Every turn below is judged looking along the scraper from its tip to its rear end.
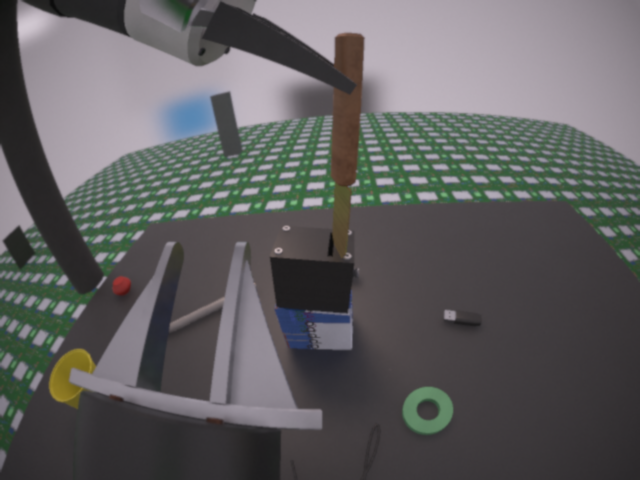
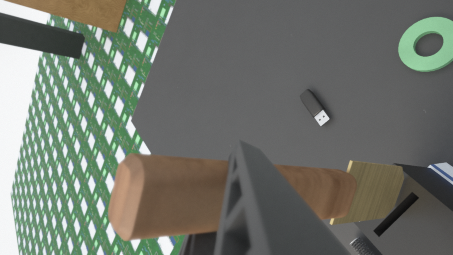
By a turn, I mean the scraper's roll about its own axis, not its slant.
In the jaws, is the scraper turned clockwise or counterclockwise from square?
clockwise
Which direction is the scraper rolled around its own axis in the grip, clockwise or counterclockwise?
clockwise
